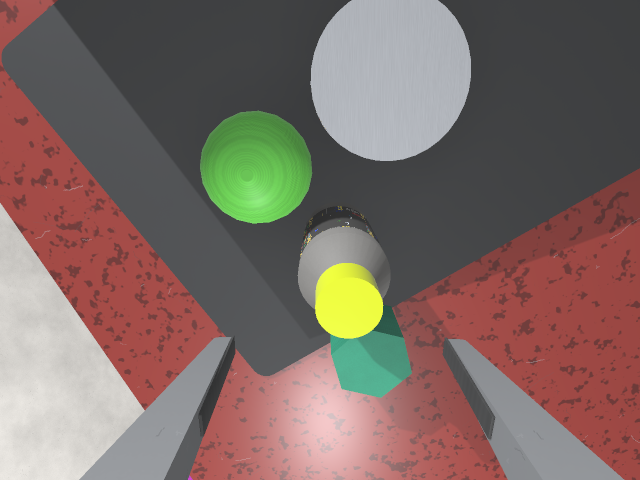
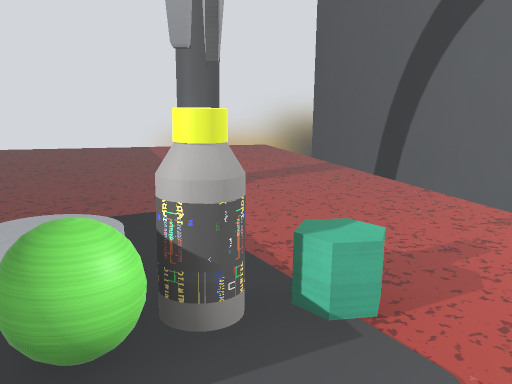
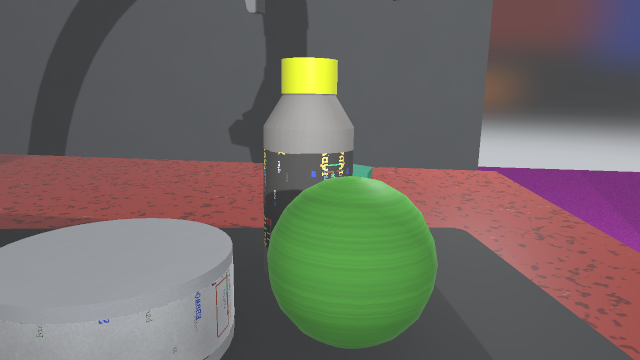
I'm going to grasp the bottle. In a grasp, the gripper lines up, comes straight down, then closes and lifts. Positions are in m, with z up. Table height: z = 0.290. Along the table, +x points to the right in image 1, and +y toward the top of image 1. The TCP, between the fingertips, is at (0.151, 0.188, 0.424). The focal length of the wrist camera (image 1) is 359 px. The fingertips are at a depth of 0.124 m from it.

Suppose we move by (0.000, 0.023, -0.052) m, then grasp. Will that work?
No.
